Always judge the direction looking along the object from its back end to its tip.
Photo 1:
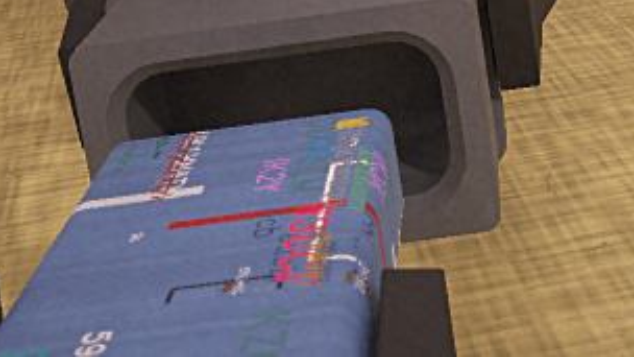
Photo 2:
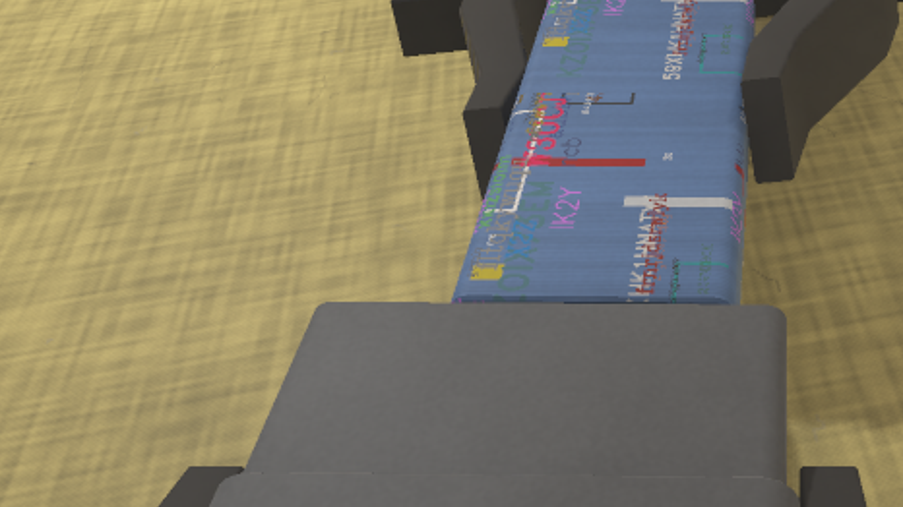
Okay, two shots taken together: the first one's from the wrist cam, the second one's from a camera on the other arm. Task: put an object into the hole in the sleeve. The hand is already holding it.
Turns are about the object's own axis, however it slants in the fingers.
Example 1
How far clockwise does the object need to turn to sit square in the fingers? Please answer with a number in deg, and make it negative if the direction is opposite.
8
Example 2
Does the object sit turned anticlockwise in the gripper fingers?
Yes
